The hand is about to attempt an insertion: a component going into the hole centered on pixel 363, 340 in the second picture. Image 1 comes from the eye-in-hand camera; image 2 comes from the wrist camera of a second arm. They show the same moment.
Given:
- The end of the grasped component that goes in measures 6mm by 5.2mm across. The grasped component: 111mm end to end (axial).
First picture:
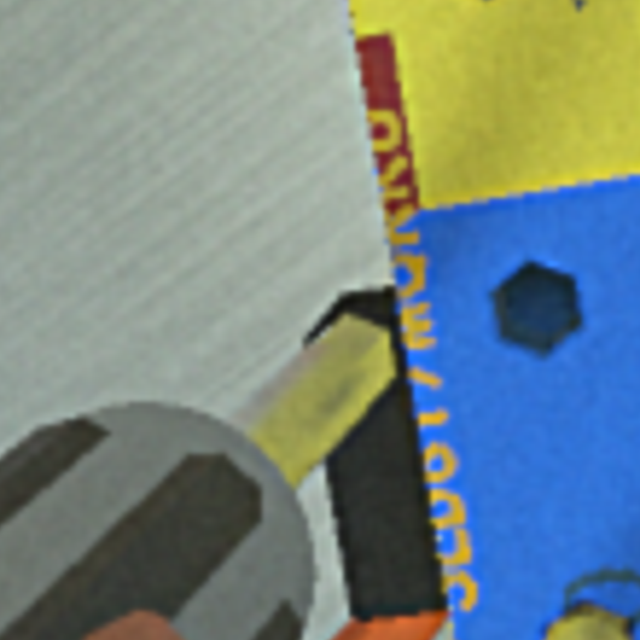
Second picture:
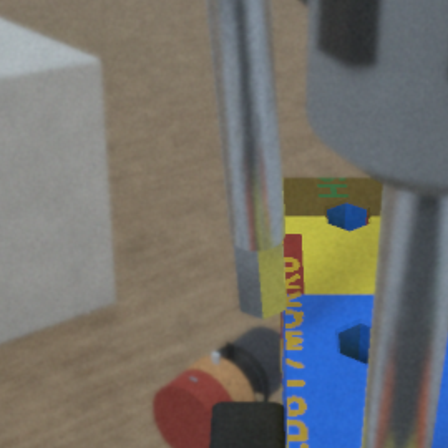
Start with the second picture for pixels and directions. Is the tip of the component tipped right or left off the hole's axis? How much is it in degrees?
Right, 3 degrees
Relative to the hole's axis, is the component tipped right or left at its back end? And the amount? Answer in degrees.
Left, 3 degrees
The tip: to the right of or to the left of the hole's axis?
Left
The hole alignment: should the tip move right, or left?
Right
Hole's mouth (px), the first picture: [536, 308]
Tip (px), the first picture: [354, 357]
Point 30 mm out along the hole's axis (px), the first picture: [489, 402]
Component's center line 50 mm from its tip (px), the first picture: [165, 551]
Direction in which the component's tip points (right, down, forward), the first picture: [0.31, -0.31, 0.90]
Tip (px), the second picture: [263, 303]
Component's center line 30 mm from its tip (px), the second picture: [244, 67]
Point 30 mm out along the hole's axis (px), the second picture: [381, 120]
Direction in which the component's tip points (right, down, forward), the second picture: [0.06, 0.85, 0.53]
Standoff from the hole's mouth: 6 mm
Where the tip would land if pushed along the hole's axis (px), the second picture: [263, 342]
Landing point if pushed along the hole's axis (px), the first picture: [366, 339]
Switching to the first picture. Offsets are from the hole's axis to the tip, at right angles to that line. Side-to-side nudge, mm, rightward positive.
11 mm
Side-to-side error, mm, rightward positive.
-11 mm
